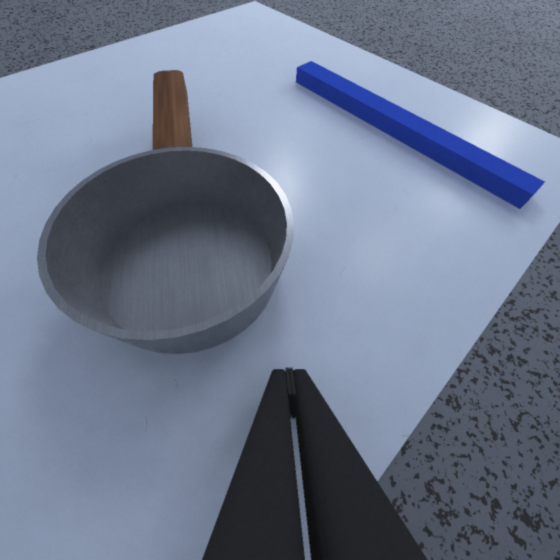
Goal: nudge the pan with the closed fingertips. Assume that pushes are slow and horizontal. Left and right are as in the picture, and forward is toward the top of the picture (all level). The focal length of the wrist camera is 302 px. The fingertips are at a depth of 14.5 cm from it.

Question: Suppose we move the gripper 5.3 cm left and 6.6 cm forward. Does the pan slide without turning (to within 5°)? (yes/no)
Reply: yes

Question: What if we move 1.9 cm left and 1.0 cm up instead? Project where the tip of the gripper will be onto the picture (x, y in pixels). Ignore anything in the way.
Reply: [247, 372]

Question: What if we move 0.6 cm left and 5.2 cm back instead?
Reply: [274, 515]

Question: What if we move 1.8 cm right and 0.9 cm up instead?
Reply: [329, 373]

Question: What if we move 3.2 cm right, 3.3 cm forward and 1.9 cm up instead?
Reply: [355, 299]

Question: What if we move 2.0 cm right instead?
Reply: [330, 378]
